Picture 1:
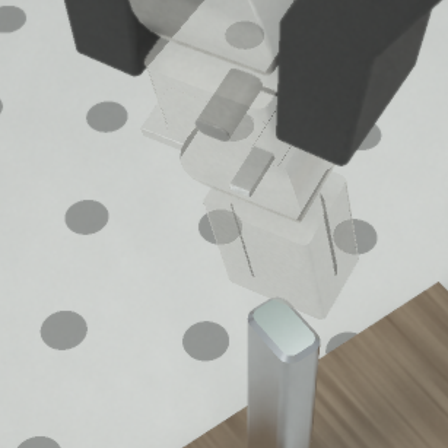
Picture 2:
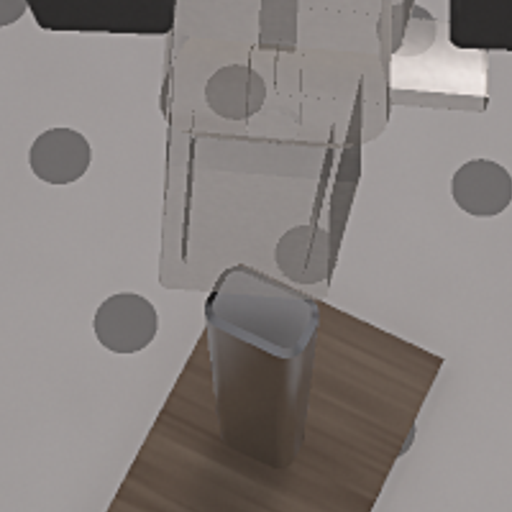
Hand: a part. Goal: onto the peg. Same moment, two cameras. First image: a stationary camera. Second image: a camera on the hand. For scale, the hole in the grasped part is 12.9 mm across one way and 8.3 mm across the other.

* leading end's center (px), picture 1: (293, 269)
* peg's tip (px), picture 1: (283, 326)
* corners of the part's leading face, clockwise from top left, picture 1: (265, 218), (361, 257), (323, 322), (226, 280)
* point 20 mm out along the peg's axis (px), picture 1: (287, 256)
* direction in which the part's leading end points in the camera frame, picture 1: [0.14, 0.52, 0.84]
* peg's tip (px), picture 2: (261, 309)
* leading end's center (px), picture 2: (245, 242)
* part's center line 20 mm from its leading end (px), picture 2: (263, 131)
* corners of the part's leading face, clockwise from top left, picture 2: (167, 184), (329, 198), (326, 302), (158, 289)
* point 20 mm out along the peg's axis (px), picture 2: (262, 247)
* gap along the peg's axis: 19 mm
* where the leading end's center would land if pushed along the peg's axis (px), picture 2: (247, 301)
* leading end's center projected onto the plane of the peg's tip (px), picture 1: (290, 335)
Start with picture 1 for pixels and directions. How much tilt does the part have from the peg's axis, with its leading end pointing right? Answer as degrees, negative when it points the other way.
8
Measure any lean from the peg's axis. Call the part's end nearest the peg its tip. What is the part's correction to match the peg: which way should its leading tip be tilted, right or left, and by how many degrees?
Left, 8 degrees
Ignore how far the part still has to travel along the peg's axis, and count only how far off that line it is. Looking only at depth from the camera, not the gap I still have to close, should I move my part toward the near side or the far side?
Toward the far side.
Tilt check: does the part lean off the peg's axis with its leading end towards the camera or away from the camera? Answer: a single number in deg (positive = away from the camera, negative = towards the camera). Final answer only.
6
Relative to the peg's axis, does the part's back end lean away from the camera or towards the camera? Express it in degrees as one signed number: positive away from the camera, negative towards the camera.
-6
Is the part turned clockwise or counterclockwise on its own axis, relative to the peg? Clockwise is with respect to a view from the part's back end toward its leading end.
counterclockwise
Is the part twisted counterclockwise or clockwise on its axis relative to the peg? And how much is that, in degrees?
24° counterclockwise
